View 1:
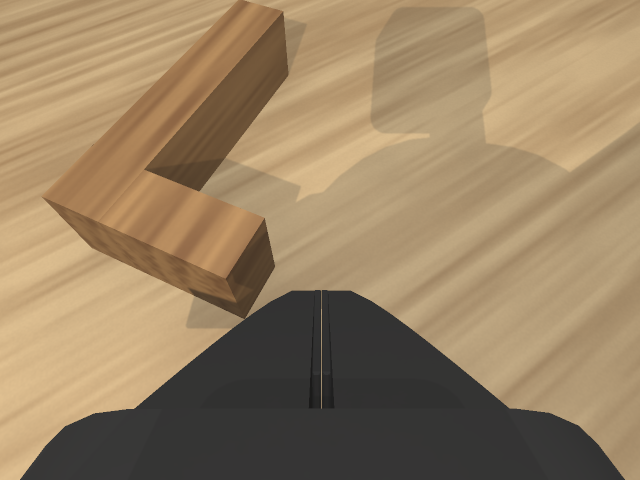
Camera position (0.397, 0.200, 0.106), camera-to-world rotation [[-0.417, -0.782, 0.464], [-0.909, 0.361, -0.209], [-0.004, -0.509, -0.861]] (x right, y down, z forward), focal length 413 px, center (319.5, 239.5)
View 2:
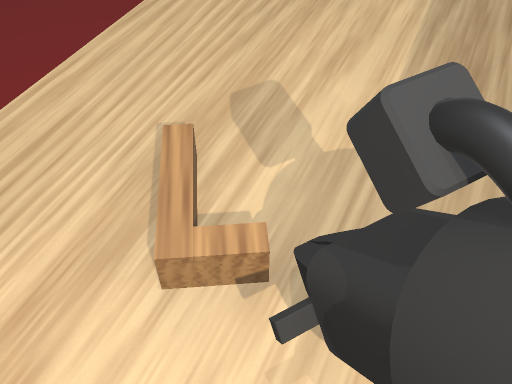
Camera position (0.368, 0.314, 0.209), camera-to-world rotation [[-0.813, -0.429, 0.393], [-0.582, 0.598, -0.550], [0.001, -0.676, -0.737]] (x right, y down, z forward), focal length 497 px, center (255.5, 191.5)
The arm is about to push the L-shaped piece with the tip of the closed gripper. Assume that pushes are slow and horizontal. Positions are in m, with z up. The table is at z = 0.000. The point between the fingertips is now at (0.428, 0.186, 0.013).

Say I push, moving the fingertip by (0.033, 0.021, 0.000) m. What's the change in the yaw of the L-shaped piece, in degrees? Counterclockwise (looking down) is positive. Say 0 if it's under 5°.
-17

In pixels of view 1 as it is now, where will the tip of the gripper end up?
(194, 237)

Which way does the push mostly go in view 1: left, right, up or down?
left

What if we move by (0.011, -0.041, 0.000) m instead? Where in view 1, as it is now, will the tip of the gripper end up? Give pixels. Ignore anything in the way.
(441, 215)
